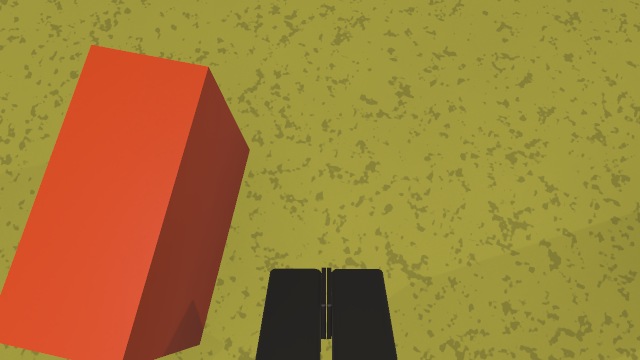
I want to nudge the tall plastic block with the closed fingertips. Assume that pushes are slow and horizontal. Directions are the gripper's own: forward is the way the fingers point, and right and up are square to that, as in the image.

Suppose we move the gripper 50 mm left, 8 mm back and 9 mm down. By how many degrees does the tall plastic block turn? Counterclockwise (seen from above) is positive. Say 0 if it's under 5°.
-32

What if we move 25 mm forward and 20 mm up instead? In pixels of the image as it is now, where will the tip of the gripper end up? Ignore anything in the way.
(326, 171)

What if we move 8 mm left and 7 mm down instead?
(294, 303)

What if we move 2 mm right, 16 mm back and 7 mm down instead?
(334, 348)
